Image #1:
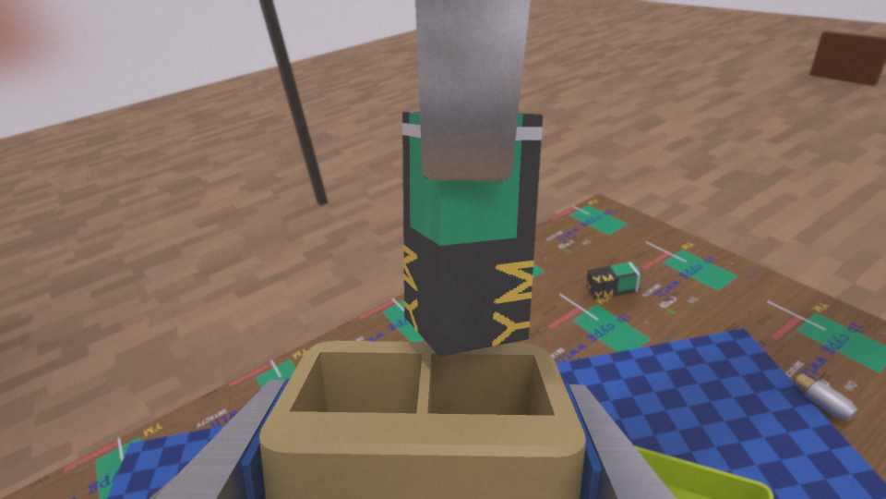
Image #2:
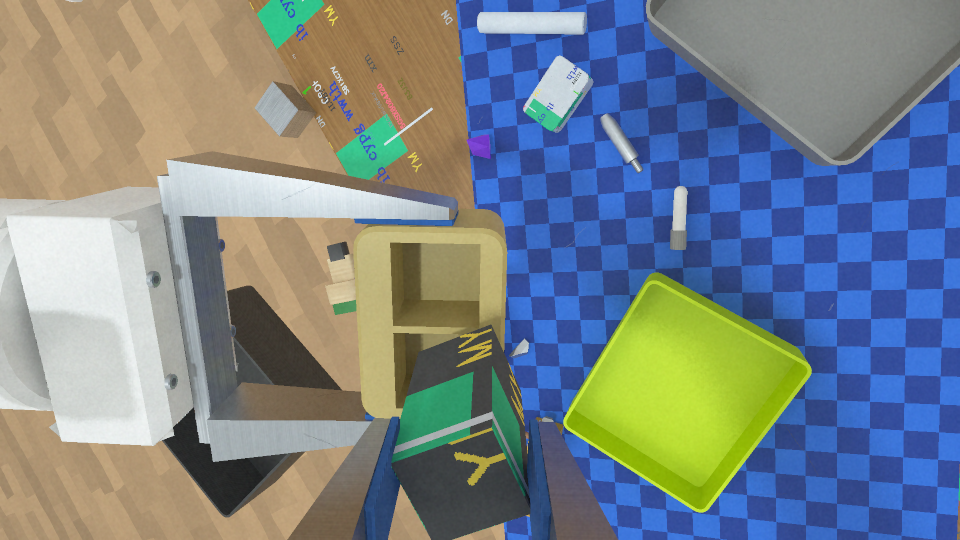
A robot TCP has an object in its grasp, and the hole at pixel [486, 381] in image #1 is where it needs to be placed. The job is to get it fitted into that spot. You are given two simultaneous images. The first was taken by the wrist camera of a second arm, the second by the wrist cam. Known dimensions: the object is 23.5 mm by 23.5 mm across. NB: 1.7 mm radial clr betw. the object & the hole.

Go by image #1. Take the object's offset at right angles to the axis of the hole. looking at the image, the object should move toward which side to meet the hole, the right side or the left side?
the right side

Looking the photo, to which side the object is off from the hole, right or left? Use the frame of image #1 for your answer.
Left

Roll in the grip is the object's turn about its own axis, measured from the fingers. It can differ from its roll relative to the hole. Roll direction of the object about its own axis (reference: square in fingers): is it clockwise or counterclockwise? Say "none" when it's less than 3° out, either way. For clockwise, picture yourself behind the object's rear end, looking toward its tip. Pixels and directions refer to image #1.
counterclockwise

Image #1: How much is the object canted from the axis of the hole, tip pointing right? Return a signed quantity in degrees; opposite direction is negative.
0

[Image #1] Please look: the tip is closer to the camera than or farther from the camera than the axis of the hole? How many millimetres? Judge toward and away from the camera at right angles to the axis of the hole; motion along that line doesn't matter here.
farther, 10.6 mm

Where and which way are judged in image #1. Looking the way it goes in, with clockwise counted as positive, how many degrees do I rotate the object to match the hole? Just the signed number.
+24

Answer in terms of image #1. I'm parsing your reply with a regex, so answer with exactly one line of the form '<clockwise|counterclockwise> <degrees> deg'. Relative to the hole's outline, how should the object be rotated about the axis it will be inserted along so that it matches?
clockwise 24 deg
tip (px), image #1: (463, 328)
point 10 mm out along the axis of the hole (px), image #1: (488, 342)
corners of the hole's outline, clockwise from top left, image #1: (431, 353), (534, 355), (555, 415), (427, 413)
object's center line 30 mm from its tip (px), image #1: (466, 211)
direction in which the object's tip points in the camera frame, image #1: [-0.01, 0.96, 0.27]
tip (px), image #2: (470, 370)
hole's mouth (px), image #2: (436, 372)
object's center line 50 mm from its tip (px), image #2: (462, 480)
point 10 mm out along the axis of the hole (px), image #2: (433, 388)
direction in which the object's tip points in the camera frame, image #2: [0.02, -0.30, 0.95]
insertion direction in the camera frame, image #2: [0.02, -0.30, 0.95]
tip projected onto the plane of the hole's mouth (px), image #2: (471, 358)
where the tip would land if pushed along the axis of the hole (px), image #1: (462, 358)

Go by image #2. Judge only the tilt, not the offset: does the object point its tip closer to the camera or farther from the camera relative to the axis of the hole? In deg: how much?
0°
